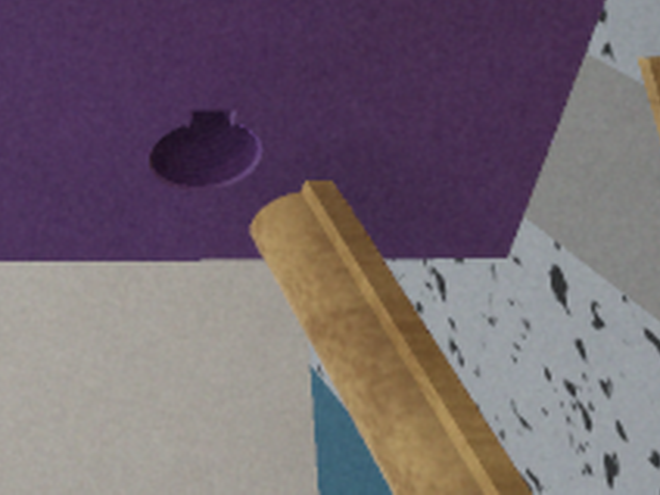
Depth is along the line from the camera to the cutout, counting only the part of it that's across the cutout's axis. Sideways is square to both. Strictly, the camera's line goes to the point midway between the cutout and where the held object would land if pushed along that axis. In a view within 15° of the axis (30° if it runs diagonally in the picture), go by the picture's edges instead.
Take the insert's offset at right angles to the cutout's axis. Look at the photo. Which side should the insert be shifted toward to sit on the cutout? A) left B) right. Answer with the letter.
A
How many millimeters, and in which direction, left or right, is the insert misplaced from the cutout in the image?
4 mm, right
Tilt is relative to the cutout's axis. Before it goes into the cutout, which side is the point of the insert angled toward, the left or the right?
It's angled toward the left.
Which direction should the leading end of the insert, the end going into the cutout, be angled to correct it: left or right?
right
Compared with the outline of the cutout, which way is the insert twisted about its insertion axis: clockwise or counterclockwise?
It's twisted clockwise.
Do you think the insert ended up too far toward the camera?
Yes
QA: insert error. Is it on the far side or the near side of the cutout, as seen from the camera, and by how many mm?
Near side, 2 mm
